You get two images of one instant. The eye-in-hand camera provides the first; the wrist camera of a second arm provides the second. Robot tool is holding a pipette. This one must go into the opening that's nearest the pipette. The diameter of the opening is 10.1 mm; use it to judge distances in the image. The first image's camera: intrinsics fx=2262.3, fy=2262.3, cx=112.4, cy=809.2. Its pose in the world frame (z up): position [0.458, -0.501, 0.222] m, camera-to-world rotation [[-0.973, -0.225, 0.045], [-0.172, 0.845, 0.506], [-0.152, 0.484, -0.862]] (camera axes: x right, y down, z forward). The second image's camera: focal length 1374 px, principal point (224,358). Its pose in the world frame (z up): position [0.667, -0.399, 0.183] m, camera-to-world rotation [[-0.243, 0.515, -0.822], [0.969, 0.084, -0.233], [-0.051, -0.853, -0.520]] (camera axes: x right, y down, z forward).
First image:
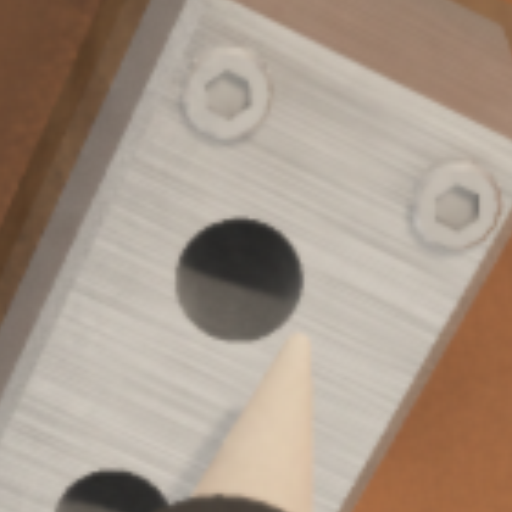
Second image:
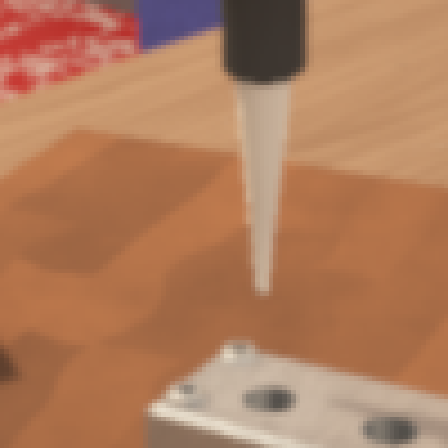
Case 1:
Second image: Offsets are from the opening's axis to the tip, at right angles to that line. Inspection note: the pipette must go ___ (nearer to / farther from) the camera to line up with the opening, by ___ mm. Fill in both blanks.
Nearer to, 4.4 mm
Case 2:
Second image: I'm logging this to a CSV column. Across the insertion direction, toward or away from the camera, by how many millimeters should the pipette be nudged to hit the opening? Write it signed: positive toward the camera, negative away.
4.4
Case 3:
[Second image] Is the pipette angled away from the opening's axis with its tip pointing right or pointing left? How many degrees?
0 degrees
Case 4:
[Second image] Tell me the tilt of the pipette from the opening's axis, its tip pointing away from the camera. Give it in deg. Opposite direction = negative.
+6
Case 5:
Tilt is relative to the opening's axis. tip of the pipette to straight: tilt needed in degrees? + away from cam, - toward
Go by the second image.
-6°
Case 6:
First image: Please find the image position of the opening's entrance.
(238,281)
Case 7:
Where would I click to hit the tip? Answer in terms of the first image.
(297,346)
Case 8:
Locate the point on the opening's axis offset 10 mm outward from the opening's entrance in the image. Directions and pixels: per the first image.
(237,325)
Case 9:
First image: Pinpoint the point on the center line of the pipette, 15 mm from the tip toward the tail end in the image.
(275,427)
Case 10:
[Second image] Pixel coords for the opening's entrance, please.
(270,399)
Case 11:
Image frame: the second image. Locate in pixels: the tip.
(262,290)
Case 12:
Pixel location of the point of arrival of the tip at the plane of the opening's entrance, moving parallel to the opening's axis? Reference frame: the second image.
(260,388)
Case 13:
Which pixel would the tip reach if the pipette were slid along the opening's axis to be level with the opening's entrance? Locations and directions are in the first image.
(294,258)
